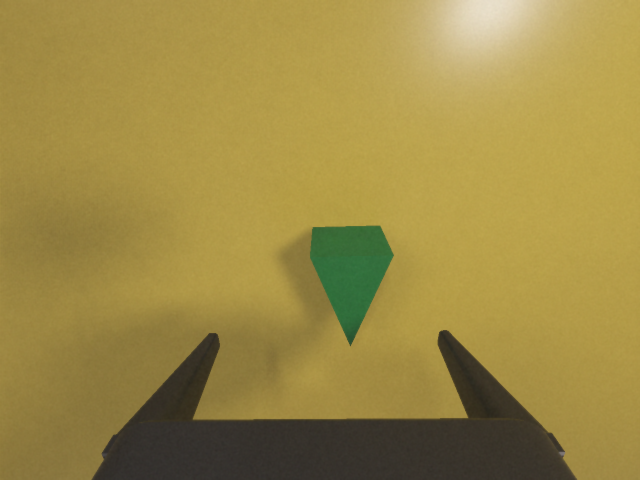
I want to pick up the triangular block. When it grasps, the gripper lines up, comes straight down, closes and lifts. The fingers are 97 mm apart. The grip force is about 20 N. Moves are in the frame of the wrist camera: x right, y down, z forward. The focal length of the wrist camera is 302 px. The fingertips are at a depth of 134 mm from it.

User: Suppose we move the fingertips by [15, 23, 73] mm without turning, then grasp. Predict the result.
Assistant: The fingers miss it, and close on air.

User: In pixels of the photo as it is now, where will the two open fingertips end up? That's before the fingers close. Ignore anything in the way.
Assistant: [276, 338] and [418, 336]

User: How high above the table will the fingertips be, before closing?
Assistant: 18 mm
